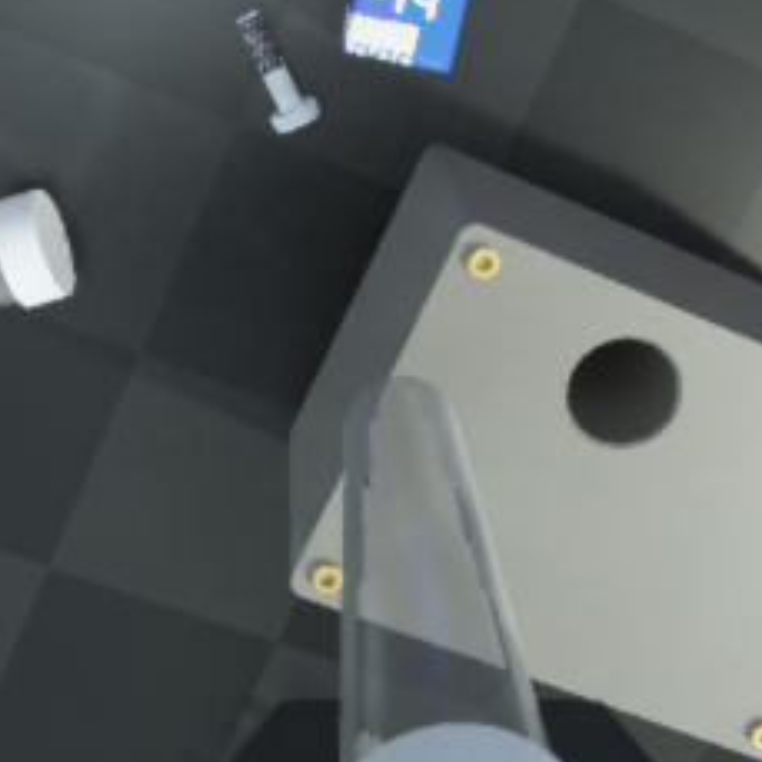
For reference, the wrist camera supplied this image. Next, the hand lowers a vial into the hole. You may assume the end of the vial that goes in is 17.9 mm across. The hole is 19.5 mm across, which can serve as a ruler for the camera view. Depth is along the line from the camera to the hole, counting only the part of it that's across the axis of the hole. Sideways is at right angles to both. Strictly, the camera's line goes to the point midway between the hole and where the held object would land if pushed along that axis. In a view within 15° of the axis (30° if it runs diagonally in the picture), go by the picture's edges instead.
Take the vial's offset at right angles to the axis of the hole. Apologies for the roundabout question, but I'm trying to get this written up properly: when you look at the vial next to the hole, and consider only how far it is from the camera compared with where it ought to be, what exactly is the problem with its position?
It's too close to the camera
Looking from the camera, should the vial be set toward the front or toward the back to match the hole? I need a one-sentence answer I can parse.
It should be set toward the back.
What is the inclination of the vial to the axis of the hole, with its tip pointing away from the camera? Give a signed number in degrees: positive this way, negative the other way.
+10
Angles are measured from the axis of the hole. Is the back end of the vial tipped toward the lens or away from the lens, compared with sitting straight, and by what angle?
Toward the lens, 10°
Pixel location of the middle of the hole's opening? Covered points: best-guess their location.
[623, 393]
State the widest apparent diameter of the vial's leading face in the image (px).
101 px
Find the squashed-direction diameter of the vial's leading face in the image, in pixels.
98 px
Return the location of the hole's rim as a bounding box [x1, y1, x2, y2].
[567, 339, 678, 445]
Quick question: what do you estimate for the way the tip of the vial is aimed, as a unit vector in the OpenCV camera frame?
[-0.05, -0.08, 1.00]
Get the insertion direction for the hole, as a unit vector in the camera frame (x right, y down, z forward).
[-0.10, -0.24, 0.97]
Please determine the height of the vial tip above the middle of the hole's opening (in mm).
11.1 mm
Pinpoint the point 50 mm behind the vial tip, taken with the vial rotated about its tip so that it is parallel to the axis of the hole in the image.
[436, 612]
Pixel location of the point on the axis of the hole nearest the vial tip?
[640, 421]
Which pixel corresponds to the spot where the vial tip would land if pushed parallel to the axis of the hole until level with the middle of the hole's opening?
[394, 399]
